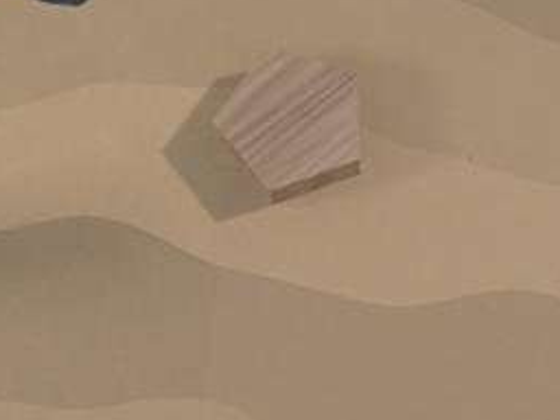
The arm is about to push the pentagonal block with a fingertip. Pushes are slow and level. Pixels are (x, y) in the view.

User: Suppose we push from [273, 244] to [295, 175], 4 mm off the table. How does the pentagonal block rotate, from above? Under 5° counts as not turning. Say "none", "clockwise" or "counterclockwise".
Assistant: none
